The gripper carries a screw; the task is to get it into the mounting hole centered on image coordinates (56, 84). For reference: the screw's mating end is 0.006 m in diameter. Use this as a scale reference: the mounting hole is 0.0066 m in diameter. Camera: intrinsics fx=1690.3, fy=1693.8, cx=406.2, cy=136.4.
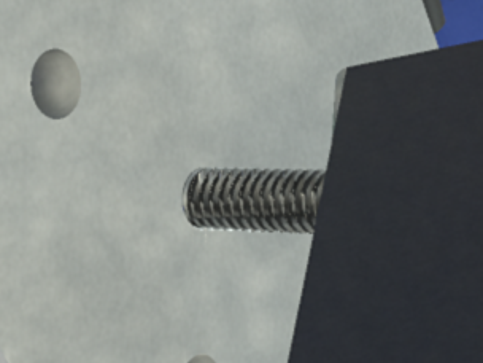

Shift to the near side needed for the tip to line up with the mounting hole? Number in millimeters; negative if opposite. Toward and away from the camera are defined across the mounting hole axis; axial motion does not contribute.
8
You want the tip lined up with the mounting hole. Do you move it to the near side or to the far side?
near side
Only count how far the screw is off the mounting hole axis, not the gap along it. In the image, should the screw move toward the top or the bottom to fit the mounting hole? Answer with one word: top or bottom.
top
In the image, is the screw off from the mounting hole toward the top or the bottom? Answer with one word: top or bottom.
bottom
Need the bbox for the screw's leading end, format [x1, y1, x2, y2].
[180, 167, 219, 228]
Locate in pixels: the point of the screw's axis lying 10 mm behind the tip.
(285, 200)
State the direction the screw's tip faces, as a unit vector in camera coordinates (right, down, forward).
[-0.84, 0.00, 0.54]
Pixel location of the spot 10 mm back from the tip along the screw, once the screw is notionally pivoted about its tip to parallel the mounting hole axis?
(284, 199)
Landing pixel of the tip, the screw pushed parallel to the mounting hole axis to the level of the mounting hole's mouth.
(115, 196)
